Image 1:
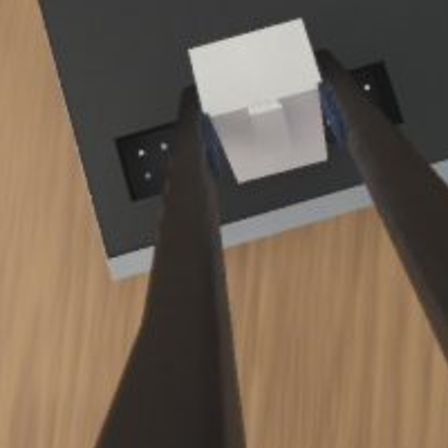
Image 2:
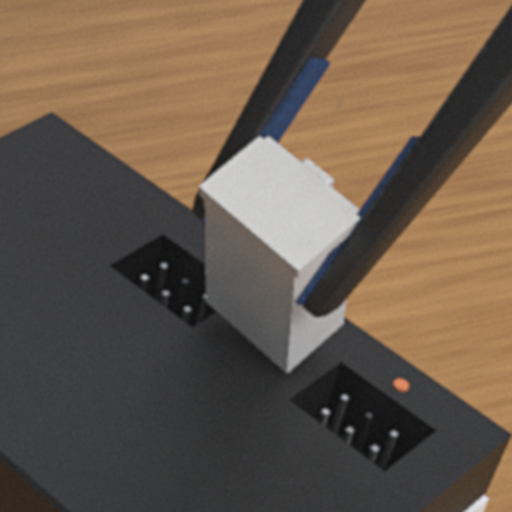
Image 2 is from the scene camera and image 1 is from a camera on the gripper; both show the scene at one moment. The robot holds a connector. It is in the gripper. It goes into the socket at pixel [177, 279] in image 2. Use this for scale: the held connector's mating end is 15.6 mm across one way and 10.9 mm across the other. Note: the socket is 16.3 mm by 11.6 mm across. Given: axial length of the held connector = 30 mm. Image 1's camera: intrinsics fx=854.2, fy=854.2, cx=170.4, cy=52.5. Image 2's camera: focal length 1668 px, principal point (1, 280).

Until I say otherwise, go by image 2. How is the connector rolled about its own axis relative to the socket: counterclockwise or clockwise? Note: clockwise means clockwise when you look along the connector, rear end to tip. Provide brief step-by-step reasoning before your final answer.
Across its tip, its midline runs from (234, 278) to (315, 349)
Matched to the socket, that would run from (232, 280) to (316, 347)
So it's rolled about 3° clockwise
Answer: Clockwise

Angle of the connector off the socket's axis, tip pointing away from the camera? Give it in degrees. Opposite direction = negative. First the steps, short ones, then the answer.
If it were straight, the connector would be seen about 48° from end-on
It's seen about 28° from end-on
Its rear end leans 48 - 28 = 20° towards the camera, so its tip points away from the camera
Answer: 20

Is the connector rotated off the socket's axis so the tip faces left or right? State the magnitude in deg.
6° right

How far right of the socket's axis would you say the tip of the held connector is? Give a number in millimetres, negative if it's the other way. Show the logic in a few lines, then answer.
Tip at (274, 313), socket at (177, 279)
Gap along the axis ≈ 2.9 mm
Pushed straight in, it lands at (269, 328)
Its miss has a component of 101.8 px right
Scale that way ≈ 7.11 px/mm
Offset = 101.8 / 7.11 = 14.3 mm
Answer: 14.3

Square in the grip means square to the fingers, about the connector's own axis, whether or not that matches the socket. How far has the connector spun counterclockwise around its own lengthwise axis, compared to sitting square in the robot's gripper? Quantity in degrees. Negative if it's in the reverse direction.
0

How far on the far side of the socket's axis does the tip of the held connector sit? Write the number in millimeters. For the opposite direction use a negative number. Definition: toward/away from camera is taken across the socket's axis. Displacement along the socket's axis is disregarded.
-5.4

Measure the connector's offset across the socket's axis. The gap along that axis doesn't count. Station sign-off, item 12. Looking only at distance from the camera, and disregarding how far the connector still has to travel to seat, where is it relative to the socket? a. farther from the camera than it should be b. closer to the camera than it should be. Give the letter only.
b
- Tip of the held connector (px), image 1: (274, 143)
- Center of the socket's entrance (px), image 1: (349, 104)
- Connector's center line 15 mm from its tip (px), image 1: (265, 108)
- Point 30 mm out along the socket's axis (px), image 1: (387, 84)
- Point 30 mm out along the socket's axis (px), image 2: (214, 112)
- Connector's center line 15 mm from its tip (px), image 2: (277, 259)
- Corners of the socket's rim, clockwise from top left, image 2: (108, 265), (163, 233), (246, 293), (192, 328)
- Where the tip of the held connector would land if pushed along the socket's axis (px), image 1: (273, 143)

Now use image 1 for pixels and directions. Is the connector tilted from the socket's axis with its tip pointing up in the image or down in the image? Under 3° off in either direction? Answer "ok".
Down

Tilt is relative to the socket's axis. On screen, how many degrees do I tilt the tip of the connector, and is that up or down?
18°, up

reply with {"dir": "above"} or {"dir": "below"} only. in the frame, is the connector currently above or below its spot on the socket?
{"dir": "below"}

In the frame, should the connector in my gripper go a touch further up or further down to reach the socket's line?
up

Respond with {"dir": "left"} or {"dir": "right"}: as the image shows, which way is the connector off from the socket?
{"dir": "left"}

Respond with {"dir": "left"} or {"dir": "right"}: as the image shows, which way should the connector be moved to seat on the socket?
{"dir": "right"}

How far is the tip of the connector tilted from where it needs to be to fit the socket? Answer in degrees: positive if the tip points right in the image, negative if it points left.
+10°

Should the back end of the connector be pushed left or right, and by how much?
Right, 10°
